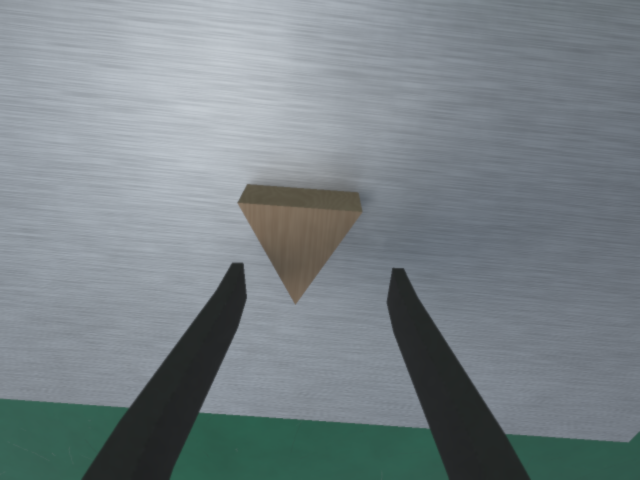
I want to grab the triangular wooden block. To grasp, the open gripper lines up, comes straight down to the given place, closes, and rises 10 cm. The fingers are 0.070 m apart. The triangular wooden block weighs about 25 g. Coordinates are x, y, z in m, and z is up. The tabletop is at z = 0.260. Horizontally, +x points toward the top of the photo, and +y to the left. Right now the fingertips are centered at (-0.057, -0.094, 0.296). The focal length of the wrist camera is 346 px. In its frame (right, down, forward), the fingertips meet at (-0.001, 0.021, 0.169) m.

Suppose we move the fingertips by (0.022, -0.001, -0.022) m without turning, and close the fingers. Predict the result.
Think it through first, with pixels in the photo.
Open fingertips: (251, 219) and (389, 223)
Their height above the table: 0.013 m
Way in: a finger hits the triangular wooden block at (247, 220).
Answer: A finger hits the triangular wooden block on the way in.
